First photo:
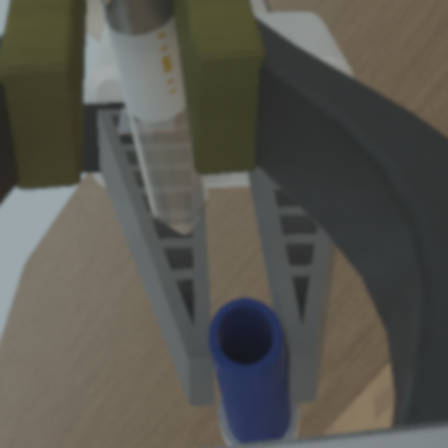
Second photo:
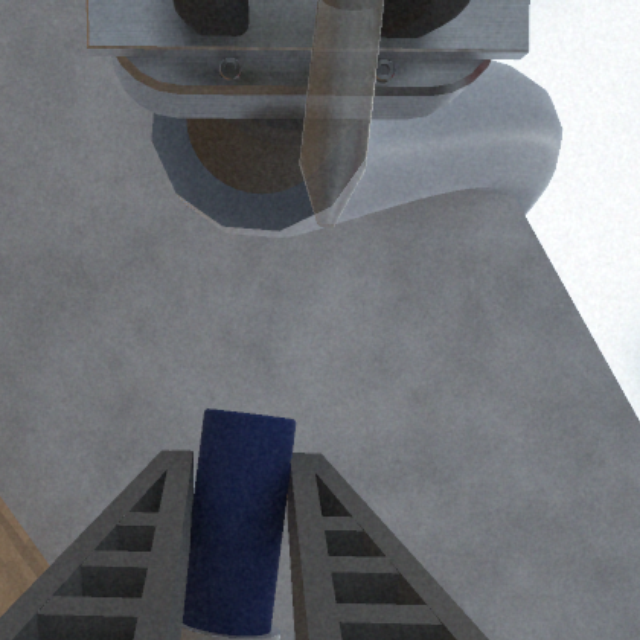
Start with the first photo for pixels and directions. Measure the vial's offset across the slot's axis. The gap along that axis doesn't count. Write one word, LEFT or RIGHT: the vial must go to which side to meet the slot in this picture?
RIGHT

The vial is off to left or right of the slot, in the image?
Left

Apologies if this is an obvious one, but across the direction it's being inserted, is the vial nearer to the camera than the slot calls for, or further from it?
further

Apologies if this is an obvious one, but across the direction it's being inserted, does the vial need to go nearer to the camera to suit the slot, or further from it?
nearer
